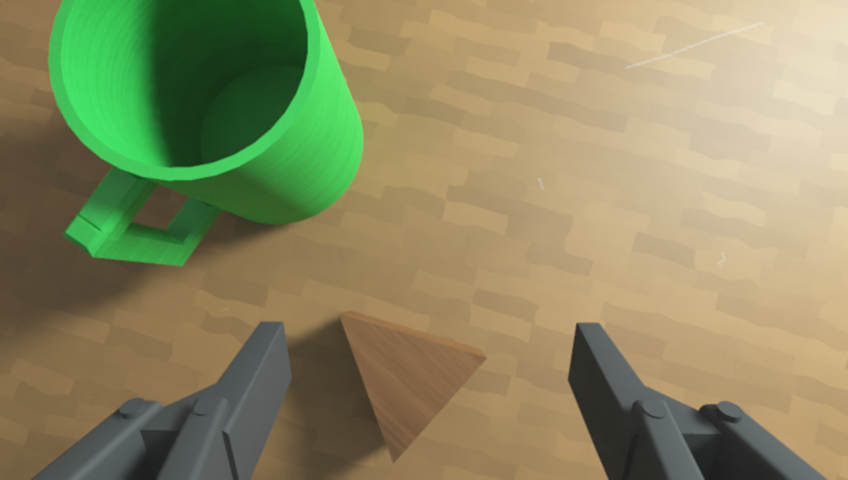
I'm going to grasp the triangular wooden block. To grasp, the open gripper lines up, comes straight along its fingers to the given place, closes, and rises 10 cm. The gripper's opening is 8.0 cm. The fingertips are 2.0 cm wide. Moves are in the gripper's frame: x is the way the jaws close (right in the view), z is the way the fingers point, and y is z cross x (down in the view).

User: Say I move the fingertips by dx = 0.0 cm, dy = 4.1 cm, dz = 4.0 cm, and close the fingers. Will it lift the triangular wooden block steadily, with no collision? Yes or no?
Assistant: Yes

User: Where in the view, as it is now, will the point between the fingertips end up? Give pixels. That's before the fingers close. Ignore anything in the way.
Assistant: [428, 373]

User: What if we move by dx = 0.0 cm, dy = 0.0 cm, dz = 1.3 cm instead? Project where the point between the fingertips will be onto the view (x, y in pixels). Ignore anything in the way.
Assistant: [429, 326]

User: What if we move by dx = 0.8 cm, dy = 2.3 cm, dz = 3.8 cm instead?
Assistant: [450, 339]
